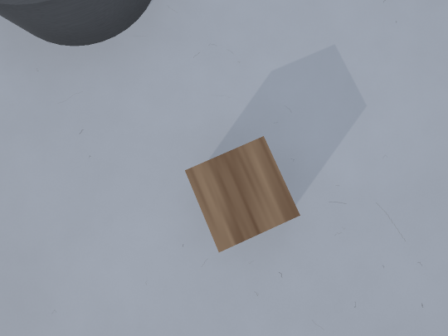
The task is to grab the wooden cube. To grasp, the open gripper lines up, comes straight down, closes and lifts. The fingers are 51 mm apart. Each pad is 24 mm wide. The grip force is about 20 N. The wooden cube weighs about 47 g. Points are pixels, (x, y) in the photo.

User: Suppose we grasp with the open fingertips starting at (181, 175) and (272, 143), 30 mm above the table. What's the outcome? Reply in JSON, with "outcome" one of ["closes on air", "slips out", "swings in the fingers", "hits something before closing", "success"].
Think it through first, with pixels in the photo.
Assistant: Way in: clear.
The fingers overlap it by 13 mm from their tips.
Width at the pads: 43 mm
Once gripped, the pads press on it head-on.
Weight: about 47 g
Center of mass: (242, 194), 17 mm horizontally from the middle of where it's gripped
The pads can hold that.
Answer: {"outcome": "success"}
